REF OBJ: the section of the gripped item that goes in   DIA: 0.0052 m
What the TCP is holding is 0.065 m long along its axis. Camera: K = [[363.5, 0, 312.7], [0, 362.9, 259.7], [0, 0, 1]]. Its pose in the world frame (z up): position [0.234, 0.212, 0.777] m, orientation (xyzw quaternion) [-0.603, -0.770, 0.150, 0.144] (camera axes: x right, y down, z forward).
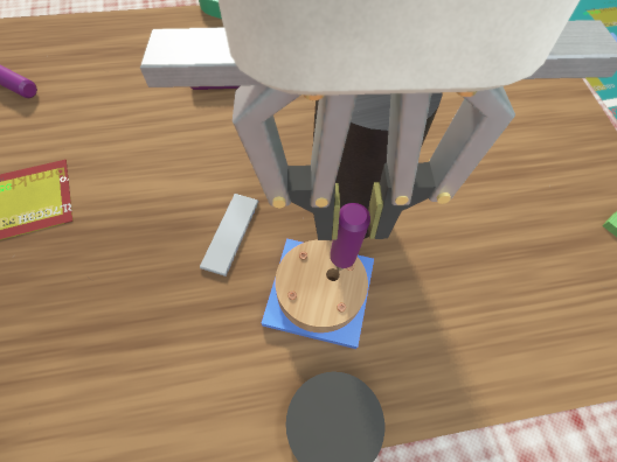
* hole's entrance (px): [332, 274]
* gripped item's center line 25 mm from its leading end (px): [343, 253]
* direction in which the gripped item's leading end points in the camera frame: [-0.04, 0.39, 0.92]
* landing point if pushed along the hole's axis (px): [338, 273]

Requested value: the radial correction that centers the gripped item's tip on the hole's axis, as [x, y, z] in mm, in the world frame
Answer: [1.5, -2.8, 0.0]

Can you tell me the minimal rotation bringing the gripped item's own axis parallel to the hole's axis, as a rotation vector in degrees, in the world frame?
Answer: [0, -1, 0]

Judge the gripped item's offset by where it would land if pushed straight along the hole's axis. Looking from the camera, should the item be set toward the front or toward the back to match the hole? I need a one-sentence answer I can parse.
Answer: It should be set toward the front.

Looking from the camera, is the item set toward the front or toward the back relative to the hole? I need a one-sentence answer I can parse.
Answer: It is set toward the back.

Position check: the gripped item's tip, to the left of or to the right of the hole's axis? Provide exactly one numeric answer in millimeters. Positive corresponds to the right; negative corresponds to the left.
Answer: 3

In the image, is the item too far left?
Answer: No
